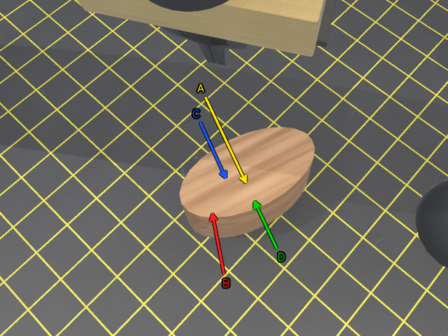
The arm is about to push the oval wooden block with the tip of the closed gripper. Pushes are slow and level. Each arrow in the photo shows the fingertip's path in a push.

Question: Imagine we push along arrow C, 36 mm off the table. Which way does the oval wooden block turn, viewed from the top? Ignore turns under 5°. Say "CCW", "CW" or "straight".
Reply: CCW
